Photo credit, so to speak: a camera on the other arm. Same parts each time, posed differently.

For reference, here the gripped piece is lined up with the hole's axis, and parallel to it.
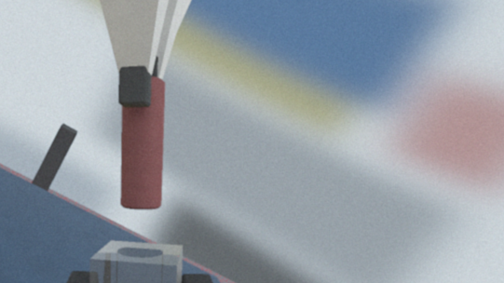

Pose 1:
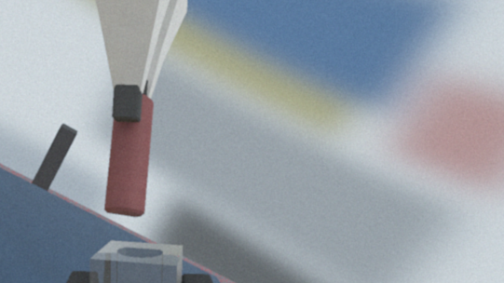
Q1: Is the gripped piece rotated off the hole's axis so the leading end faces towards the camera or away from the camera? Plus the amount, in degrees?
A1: Towards, 19°
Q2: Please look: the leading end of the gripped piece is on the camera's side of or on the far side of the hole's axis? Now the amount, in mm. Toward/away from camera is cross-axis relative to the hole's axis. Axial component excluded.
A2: Camera's side, 0.3 mm
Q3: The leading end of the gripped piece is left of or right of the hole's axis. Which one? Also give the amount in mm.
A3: Left, 4.6 mm

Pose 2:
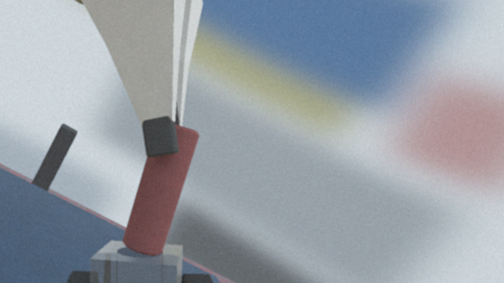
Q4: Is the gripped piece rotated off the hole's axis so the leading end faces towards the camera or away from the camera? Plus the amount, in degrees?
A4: Away, 2°
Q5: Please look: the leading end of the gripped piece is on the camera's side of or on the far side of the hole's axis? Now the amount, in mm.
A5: Camera's side, 2.4 mm
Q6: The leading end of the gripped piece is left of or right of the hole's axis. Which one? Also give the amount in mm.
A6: Right, 0.4 mm

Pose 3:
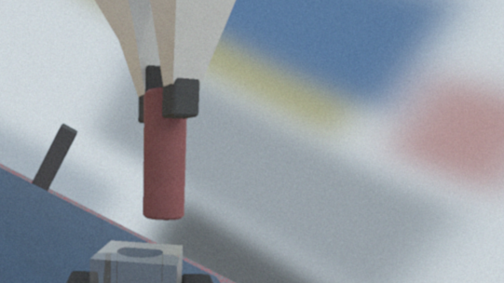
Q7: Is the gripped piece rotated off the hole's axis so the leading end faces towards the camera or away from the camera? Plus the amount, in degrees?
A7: Towards, 1°
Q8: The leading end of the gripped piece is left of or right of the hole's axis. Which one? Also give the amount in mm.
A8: Right, 6.3 mm

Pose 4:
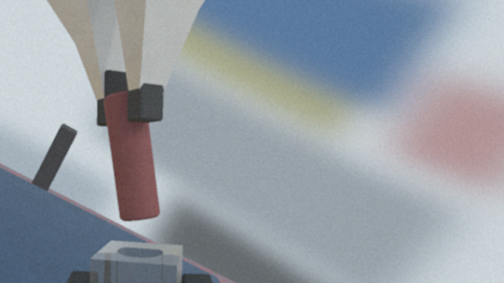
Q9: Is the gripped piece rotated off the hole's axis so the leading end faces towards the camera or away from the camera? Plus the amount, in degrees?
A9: Towards, 3°
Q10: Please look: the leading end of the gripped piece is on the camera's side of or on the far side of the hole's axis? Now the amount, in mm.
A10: Far side, 0.1 mm
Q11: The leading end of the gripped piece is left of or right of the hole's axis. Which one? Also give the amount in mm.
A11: Left, 0.1 mm

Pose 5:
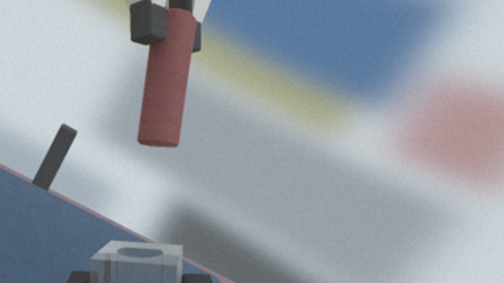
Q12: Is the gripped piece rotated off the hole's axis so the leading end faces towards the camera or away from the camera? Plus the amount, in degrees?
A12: Towards, 3°
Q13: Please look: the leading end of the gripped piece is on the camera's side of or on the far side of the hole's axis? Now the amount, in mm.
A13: Far side, 1.1 mm
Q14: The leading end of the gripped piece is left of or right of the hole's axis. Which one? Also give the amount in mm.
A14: Right, 4.1 mm

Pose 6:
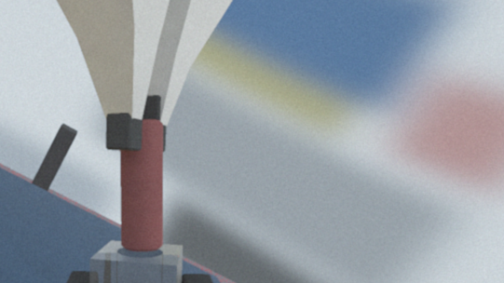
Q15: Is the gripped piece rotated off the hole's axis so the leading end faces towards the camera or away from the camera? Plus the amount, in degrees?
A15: 0°
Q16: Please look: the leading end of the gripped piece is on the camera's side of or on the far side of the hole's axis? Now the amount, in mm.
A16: Camera's side, 2.0 mm
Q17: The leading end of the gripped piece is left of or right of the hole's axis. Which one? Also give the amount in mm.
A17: Right, 0.5 mm

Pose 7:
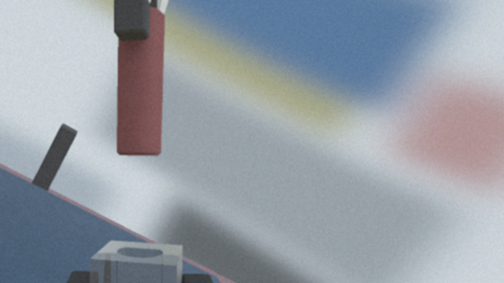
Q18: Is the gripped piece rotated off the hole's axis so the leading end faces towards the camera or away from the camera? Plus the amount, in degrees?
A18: 0°
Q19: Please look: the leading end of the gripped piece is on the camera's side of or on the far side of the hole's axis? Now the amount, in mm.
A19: Camera's side, 6.4 mm
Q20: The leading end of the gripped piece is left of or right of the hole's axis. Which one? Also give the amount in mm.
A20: Left, 0.9 mm
